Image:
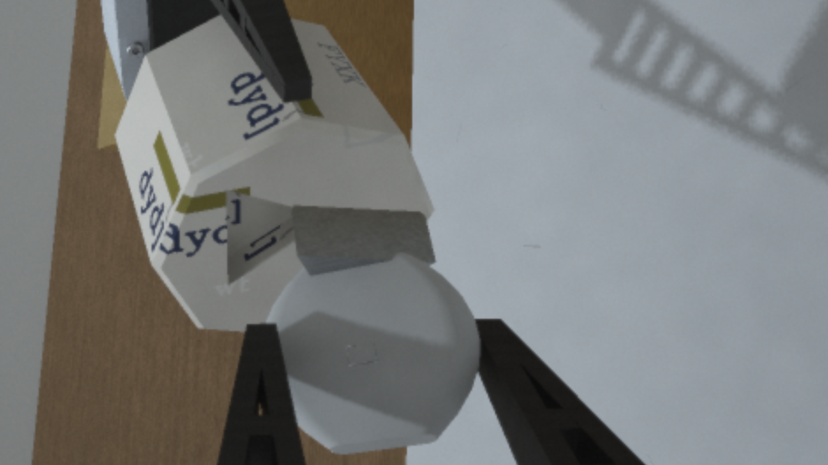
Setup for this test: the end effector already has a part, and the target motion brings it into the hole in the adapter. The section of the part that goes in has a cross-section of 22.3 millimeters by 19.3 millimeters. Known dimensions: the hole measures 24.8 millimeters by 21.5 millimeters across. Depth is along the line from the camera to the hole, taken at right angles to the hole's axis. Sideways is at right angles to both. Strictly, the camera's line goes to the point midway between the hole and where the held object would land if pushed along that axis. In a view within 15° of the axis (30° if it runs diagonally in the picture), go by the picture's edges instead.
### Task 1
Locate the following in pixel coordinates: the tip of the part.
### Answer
(346, 226)
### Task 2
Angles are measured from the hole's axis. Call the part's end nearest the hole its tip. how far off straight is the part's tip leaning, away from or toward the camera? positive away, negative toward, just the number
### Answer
-13°
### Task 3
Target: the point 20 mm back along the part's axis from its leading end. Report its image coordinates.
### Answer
(366, 343)
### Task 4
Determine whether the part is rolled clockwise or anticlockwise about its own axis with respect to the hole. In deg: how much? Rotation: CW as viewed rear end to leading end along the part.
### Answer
22° anticlockwise
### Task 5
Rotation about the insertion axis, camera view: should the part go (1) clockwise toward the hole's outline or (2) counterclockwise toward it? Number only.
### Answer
1
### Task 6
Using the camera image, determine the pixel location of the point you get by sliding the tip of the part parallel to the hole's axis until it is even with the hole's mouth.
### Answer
(313, 167)
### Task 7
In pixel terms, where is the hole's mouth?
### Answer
(263, 232)
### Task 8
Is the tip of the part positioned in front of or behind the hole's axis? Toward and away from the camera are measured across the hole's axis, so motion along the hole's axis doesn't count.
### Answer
In front
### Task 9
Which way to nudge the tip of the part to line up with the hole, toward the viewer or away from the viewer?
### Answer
Away
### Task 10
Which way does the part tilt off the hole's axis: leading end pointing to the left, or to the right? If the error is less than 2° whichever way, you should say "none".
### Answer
Right
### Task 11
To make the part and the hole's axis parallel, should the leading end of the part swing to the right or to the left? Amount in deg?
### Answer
17° left
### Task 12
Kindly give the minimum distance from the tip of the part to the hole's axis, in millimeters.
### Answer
16.6
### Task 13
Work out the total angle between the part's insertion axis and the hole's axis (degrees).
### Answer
21
